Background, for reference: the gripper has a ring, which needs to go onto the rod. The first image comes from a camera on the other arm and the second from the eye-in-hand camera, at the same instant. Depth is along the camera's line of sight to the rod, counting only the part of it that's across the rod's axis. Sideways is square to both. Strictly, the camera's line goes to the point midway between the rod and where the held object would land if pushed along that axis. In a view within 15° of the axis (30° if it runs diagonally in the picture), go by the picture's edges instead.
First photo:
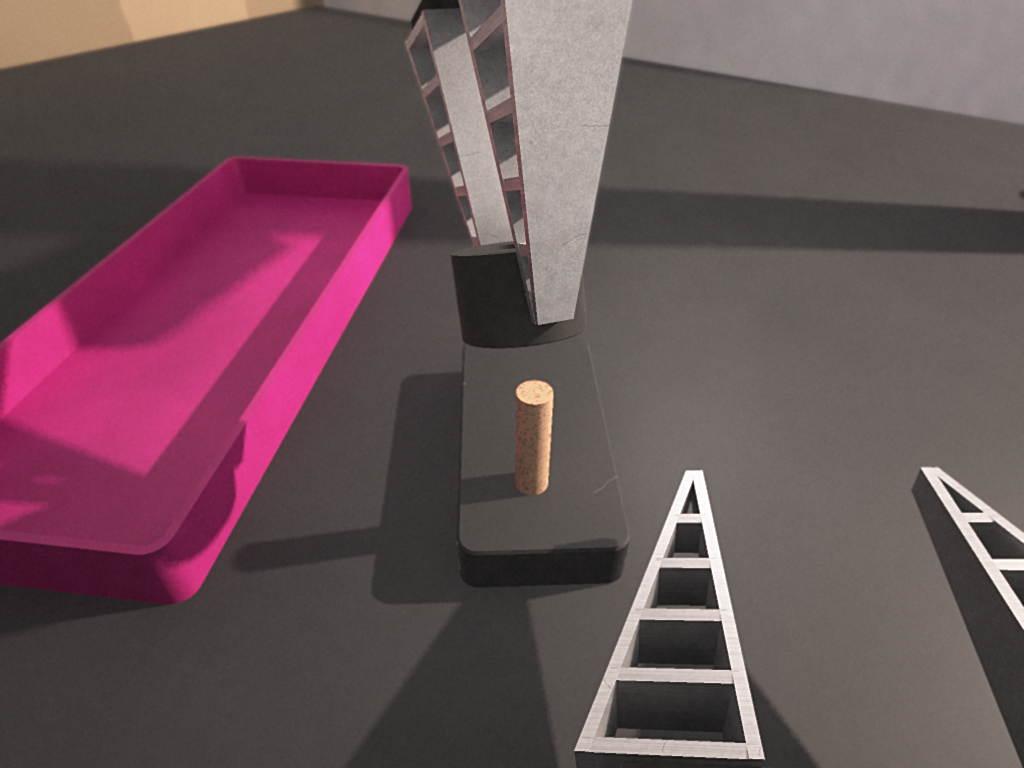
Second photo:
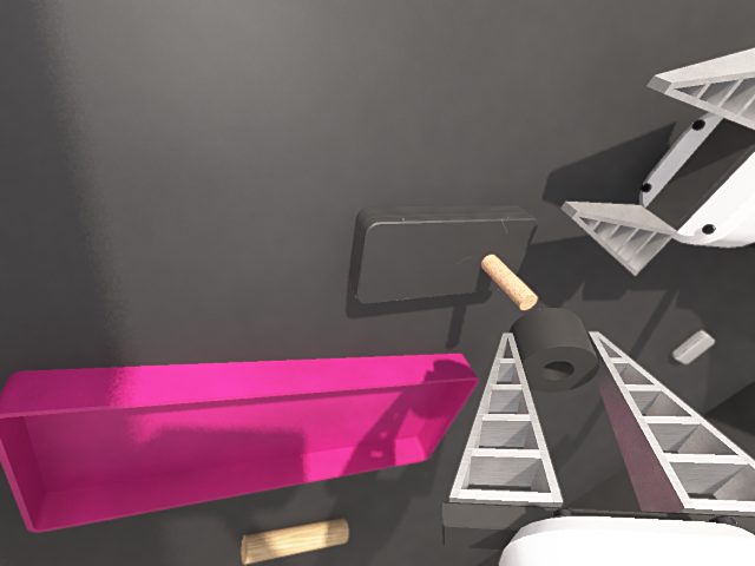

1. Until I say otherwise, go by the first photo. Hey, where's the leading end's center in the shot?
(524, 332)

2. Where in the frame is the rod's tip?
(534, 392)

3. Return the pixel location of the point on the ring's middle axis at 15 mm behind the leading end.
(517, 266)

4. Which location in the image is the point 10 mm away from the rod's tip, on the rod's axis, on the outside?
(535, 359)

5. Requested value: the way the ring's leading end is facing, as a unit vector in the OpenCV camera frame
[0.11, 0.95, 0.29]

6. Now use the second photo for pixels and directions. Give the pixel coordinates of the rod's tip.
(528, 302)

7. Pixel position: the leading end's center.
(544, 331)

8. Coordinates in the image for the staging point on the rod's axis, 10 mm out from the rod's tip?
(543, 317)

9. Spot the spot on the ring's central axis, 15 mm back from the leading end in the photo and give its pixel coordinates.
(554, 360)

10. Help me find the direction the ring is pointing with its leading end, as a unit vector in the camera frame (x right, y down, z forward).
[0.08, -0.66, 0.75]

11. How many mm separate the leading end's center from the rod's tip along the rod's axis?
15.8 mm

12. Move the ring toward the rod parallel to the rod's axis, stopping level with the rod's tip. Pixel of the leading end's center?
(521, 307)

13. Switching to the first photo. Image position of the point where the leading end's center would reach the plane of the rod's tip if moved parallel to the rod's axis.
(523, 385)

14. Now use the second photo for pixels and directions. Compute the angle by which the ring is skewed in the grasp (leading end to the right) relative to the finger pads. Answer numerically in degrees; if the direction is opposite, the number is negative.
0

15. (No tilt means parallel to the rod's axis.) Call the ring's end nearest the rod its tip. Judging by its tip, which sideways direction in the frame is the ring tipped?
Right

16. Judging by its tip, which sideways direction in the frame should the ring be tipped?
Left

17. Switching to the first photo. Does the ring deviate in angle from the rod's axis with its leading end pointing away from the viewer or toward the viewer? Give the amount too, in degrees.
toward, 23 degrees

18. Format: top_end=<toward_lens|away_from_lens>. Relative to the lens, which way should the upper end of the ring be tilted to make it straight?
top_end=toward_lens
